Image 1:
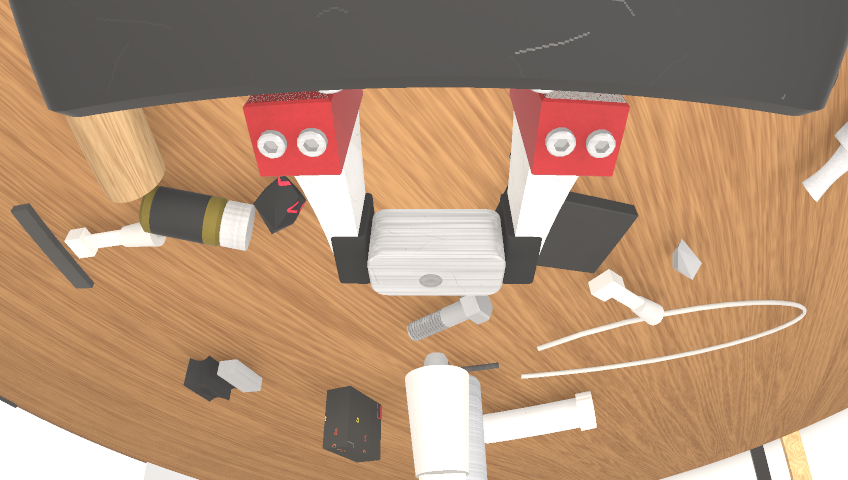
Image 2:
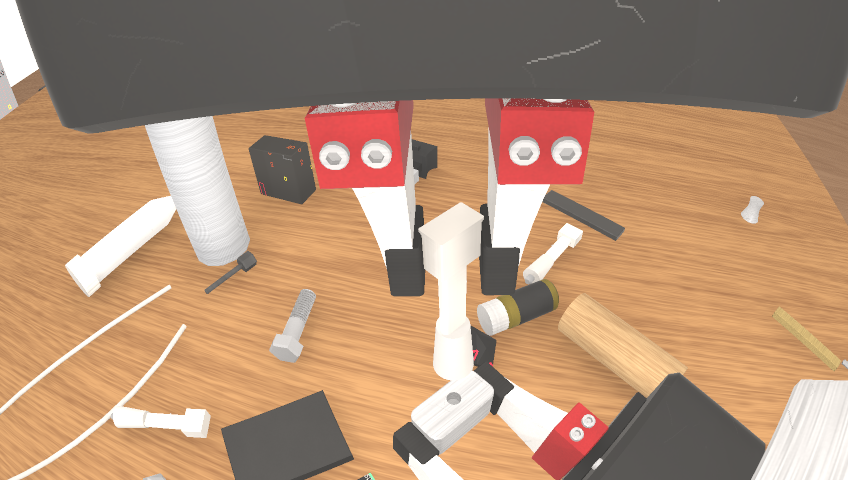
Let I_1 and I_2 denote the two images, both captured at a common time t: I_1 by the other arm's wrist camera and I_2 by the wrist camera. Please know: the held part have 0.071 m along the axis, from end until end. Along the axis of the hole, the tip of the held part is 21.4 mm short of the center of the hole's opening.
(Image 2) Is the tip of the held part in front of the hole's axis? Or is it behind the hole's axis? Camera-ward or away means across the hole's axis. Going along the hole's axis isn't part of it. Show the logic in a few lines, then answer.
Image 2: tip at [453, 371], hole at [453, 398]
Image 1: tip at [435, 356], hole at [430, 280]
Let g be the gap along the axis, d the offset away from image 2's camera, and s the offset to the right in image 2
s ≈ -1.1 mm
In image 2 it looks 10.0 mm out along the axis: 0.5 g + 0.86 d = 10.0
In image 1 it looks 17.6 mm out along the axis: 0.81 g + 0.39 d - 0.43 s = 17.6
Solving: g = 21.6 mm, d = -0.9 mm
So: in front
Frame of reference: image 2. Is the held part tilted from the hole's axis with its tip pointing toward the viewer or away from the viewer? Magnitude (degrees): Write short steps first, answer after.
Tip at [453, 371]
50 mm back along its center line: [452, 278]
If it were straight, that would be at [461, 275]
The difference has a component of 4.0 px toward the viewer
At about 2.48 px/mm, that's 4.0 / 2.48 = 1.6 mm
Its rear end leans asin(1.6 / 50) = 2° that way, so its tip points away from the viewer
So: away, 2°
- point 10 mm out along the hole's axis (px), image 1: [430, 314]
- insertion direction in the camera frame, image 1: [0.02, -0.76, 0.65]
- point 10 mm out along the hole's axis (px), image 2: [455, 385]
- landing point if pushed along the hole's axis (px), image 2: [450, 400]
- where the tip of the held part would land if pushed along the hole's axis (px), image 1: [436, 281]
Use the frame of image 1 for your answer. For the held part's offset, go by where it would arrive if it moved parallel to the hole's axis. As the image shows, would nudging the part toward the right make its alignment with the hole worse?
Yes
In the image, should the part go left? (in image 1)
Yes
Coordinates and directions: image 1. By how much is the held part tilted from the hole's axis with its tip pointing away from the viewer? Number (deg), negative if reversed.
-1
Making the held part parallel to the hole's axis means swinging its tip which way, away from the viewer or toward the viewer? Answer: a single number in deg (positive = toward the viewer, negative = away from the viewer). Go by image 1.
-1
